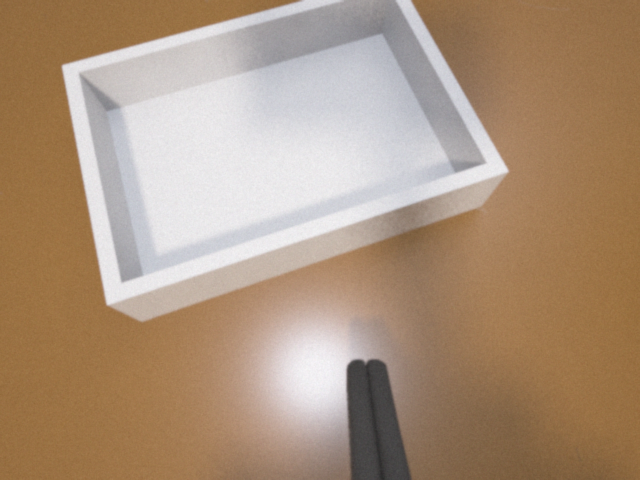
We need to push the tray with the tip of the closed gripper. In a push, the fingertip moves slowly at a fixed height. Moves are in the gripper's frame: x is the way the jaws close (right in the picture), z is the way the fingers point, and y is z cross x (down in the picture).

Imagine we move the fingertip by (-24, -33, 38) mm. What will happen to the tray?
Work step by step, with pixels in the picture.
The push goes from (365, 370) to (270, 180).
In the picture, it goes mostly up.
The center of mass is at (278, 144). Projected to the push's height, it's at (275, 130).
The push's line passes left of the center of mass.
Pushing up, left of the center of mass, turns it clockwise.
Answer: It slides, and turns clockwise by about 10° (seen from above).

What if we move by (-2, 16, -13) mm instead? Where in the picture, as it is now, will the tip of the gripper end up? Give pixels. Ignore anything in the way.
(357, 462)
